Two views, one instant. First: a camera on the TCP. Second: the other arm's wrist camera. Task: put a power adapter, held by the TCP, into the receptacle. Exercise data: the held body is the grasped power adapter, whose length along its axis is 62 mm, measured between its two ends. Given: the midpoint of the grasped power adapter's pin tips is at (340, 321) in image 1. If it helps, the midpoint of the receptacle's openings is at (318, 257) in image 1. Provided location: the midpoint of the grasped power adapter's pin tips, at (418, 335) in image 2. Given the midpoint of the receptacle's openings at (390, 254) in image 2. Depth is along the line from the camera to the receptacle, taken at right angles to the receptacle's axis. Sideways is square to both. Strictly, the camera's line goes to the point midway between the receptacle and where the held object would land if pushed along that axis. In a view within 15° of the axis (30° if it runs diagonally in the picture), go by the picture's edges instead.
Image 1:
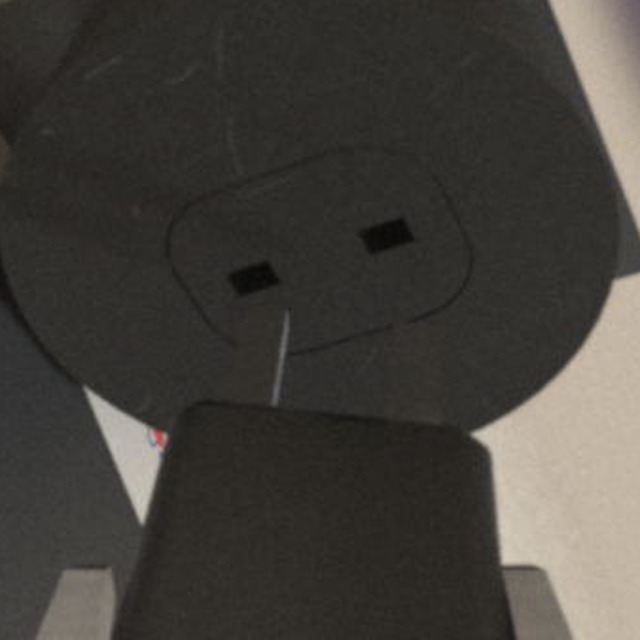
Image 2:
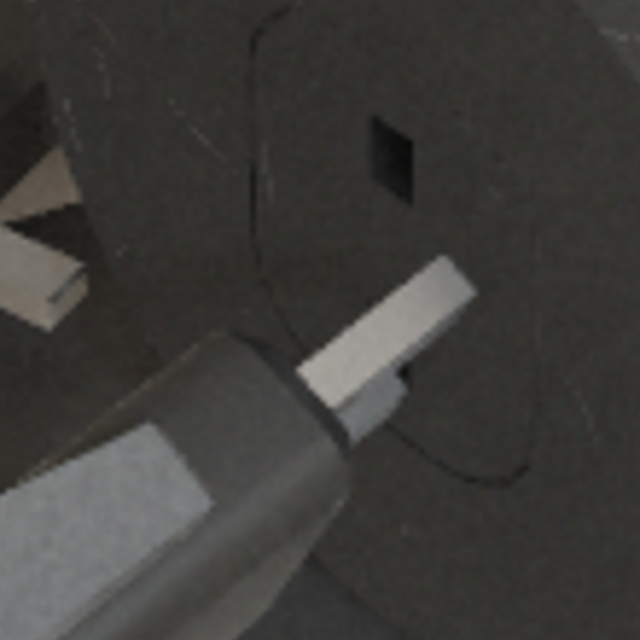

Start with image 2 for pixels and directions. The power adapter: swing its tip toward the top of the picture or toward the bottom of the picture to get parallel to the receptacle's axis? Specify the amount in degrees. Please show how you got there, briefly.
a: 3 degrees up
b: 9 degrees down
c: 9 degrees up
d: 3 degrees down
Tip at (418, 335)
20 mm back along its center line: (239, 479)
If it were straight, that would be at (236, 464)
The difference has a component of 14.7 px toward the bottom of the picture
At about 12.65 px/mm, that's 14.7 / 12.65 = 1.2 mm
Its back end leans asin(1.2 / 20) = 3° that way, so its tip points toward the top of the picture
Answer: d

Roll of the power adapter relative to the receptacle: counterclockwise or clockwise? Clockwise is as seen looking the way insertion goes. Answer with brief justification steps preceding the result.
Across its tip, its midline runs from (402, 317) to (434, 353)
Matched to the receptacle, that would run from (401, 322) to (435, 347)
So it's rolled about 25° clockwise
Answer: clockwise

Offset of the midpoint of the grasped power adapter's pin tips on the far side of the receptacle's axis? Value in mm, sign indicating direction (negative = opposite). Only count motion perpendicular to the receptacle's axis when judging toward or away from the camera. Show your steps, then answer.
Image 2: tip at (418, 335), receptacle at (390, 254)
Image 1: tip at (340, 321), receptacle at (318, 257)
Let g be the gap along the axis, d the offset away from image 2's camera, and s the offset downward in image 2
s ≈ 6.9 mm
In image 2 it looks 1.8 mm out along the axis: 0.87 g + 0.49 d - 0.01 s = 1.8
In image 1 it looks 3.5 mm across the axis (right is positive): -0.99 d - 0.16 s = 3.5
Solving: g = 4.8 mm, d = -4.7 mm
Answer: -4.7

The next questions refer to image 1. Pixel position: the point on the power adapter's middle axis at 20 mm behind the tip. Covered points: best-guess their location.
(328, 457)

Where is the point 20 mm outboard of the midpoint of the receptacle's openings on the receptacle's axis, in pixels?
(315, 376)

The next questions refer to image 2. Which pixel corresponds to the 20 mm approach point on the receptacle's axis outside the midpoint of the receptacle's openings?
(211, 376)

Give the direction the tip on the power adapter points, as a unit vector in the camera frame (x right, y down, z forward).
[0.66, -0.53, 0.53]

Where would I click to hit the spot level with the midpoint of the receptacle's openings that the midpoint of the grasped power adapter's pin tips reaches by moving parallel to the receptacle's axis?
(459, 306)

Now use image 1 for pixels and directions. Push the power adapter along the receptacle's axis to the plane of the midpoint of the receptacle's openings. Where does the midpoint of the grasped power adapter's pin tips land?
(340, 295)
